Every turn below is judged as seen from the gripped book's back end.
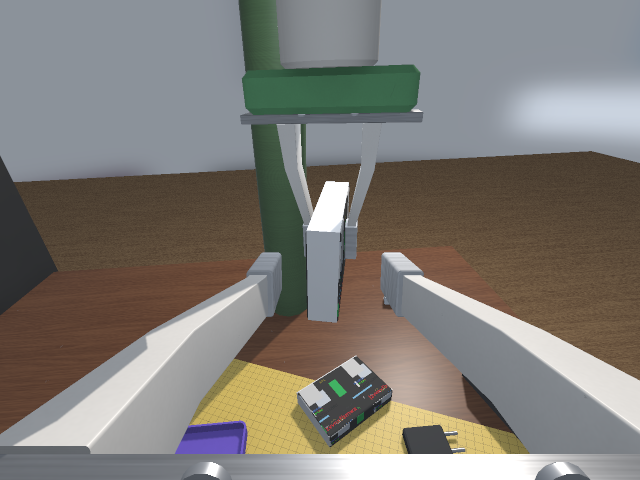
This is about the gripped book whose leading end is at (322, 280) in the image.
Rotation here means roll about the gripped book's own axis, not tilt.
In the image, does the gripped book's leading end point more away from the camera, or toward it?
toward
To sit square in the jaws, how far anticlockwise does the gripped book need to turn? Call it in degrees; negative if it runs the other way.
-1.6
